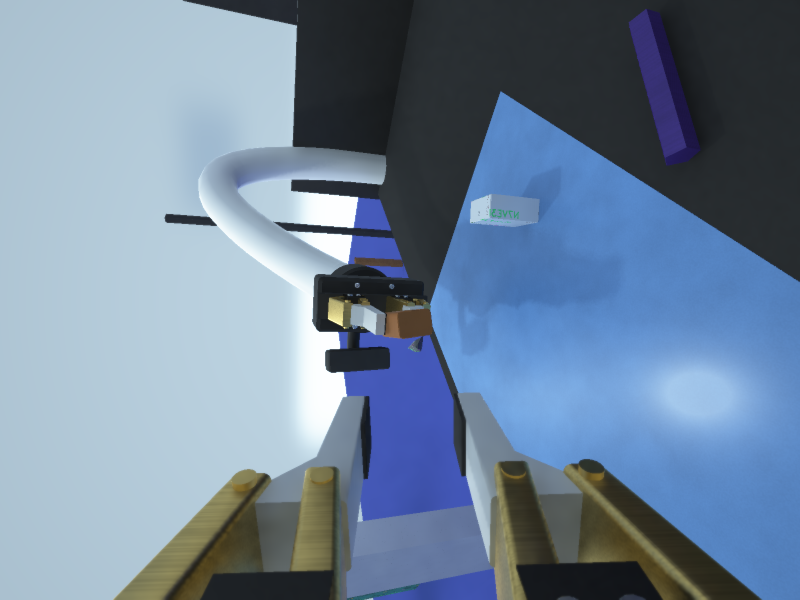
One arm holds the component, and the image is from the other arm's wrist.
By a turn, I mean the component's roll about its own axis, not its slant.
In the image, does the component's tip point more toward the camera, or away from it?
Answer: toward
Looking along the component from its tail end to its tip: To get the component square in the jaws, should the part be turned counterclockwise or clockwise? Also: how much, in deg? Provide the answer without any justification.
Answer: 7 degrees counterclockwise
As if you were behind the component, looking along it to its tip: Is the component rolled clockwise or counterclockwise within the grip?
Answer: clockwise
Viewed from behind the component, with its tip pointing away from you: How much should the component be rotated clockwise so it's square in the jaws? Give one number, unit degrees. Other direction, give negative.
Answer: -7
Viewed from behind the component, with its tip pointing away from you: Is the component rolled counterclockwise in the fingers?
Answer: no
